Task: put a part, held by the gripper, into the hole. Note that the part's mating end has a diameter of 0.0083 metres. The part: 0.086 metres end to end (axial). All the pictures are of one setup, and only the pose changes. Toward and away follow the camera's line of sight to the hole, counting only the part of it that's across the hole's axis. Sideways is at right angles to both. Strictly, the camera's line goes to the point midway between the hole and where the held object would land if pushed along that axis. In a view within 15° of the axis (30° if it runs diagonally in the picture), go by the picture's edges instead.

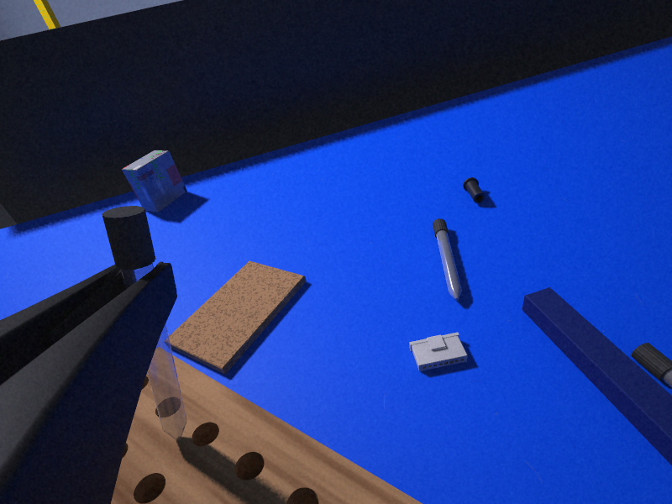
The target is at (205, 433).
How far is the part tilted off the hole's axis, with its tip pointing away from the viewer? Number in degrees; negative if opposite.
-2
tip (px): (178, 438)

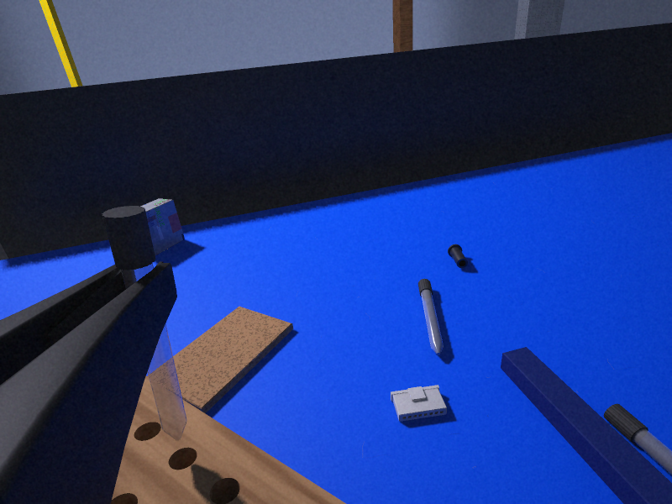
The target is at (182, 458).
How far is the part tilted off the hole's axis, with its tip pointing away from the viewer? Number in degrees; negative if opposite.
+4
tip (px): (178, 438)

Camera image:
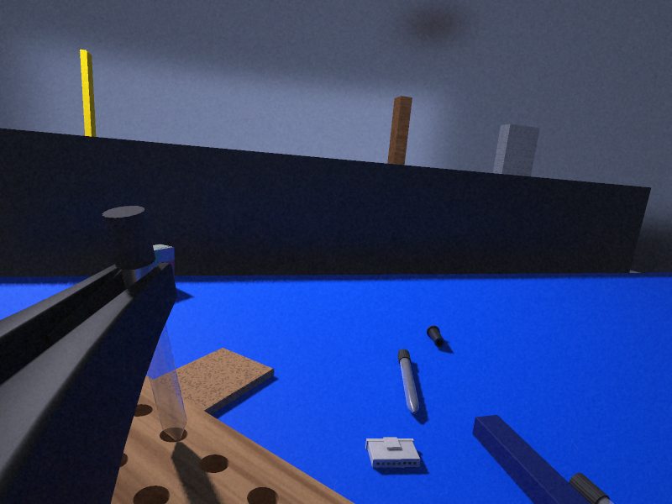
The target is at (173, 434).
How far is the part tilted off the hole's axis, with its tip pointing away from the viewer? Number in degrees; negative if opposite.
+16
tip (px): (178, 438)

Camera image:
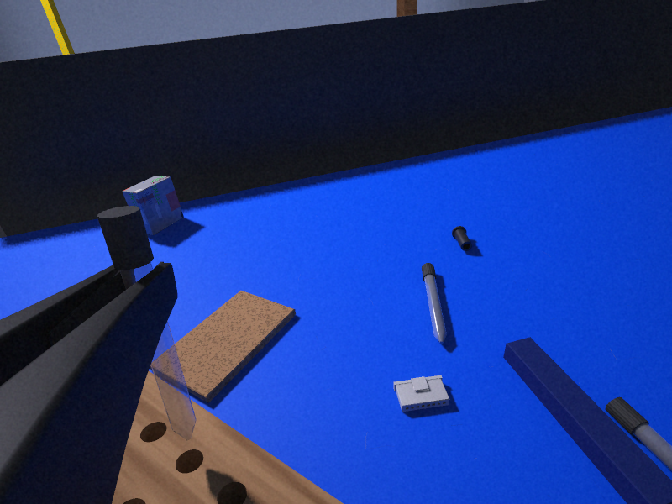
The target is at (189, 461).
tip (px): (188, 438)

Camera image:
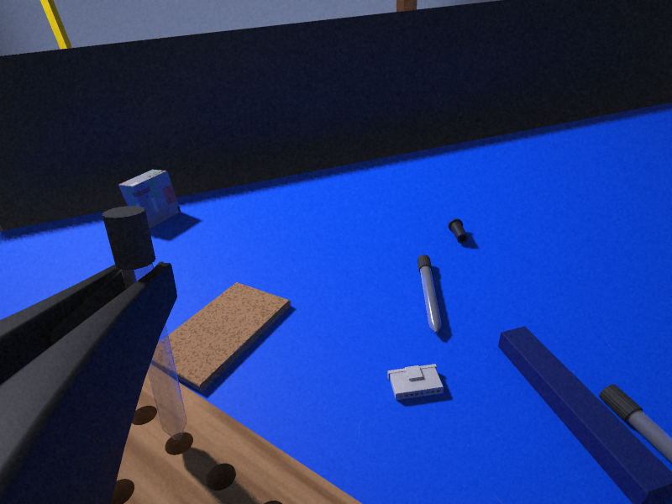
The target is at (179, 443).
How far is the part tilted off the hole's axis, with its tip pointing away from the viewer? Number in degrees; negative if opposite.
0
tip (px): (178, 438)

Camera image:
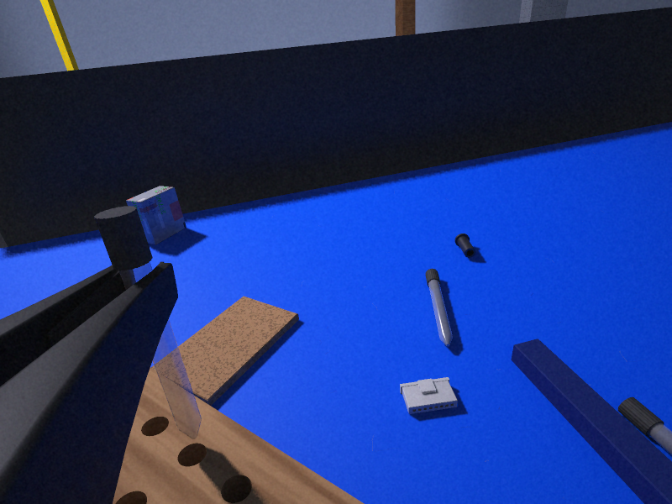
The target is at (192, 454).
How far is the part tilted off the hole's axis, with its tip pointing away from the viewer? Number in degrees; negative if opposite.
+1
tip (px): (194, 436)

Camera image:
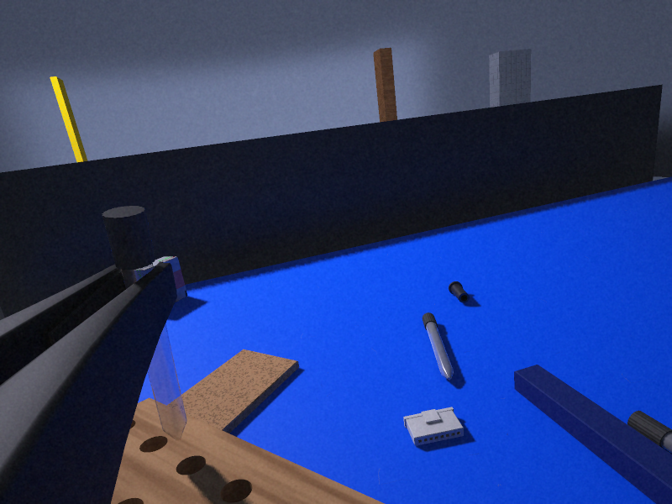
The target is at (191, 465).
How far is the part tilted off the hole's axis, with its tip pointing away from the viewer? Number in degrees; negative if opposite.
+15
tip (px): (178, 438)

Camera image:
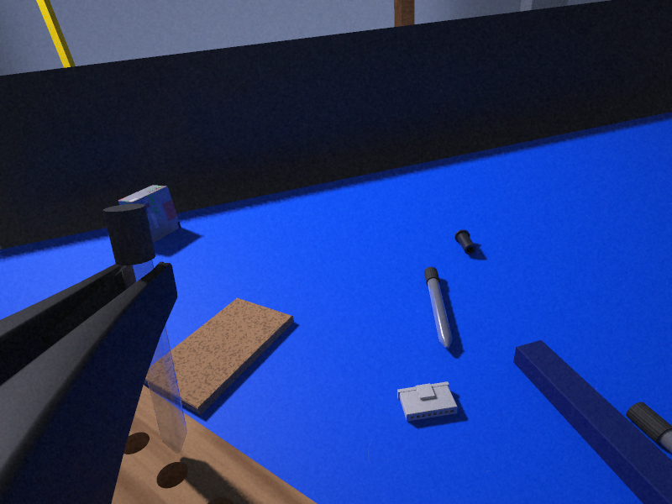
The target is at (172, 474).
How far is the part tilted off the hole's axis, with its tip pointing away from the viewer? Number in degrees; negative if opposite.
-3
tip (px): (177, 451)
